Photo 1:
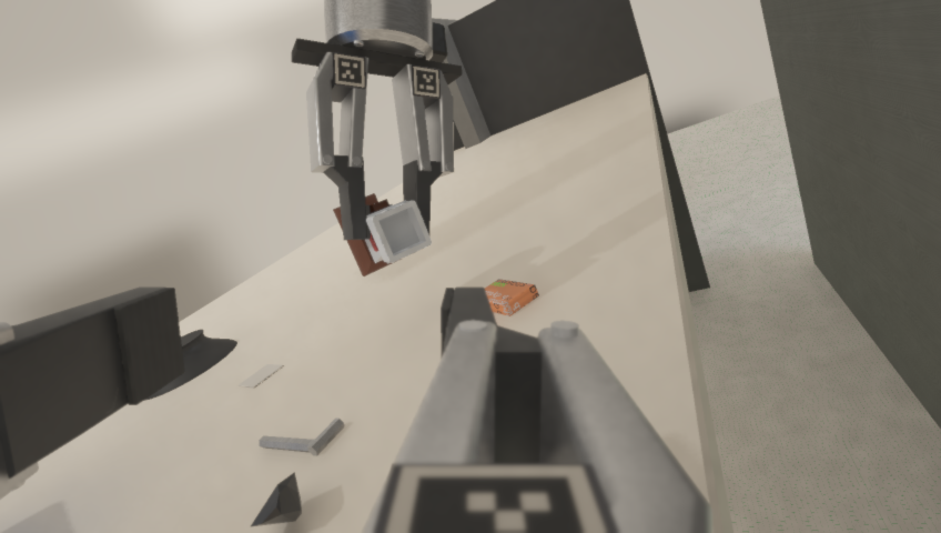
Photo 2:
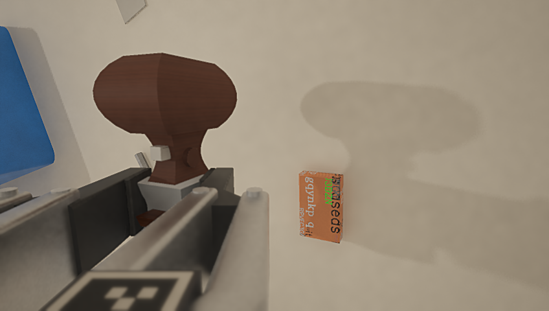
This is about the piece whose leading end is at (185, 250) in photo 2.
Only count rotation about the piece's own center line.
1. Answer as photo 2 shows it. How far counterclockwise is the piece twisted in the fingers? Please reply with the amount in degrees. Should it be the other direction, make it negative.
-22

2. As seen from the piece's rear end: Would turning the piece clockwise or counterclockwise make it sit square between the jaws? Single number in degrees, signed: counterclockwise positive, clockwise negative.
22

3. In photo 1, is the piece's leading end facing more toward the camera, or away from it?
Toward

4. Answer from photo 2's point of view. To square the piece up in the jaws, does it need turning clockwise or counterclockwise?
Counterclockwise

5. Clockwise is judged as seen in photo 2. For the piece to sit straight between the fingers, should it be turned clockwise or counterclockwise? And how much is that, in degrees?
Counterclockwise, 22°
